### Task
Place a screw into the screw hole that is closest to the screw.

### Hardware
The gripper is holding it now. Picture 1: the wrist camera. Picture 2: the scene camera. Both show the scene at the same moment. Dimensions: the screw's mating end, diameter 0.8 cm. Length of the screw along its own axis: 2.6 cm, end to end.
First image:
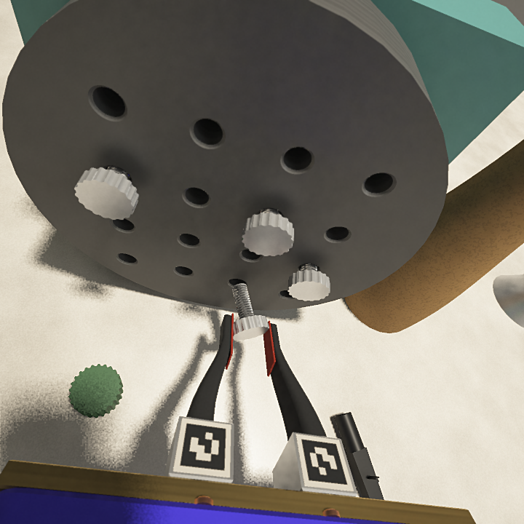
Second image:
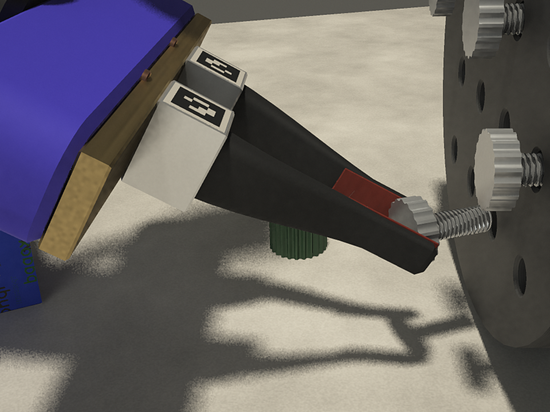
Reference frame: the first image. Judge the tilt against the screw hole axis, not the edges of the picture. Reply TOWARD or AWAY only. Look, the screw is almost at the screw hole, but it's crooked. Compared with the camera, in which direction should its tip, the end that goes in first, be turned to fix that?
AWAY

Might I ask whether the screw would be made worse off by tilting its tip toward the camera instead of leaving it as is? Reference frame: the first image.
Yes

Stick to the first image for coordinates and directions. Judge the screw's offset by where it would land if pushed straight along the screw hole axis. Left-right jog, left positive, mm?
1.2 mm

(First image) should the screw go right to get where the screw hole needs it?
no

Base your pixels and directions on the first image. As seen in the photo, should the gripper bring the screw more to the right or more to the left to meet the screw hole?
It should bring it more to the left.

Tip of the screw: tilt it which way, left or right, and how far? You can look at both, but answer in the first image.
20° to the right

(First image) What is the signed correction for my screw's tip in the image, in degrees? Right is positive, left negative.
20°

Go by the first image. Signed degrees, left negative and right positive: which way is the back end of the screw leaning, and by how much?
+20°

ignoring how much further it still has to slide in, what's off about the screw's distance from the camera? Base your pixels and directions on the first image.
it's too close
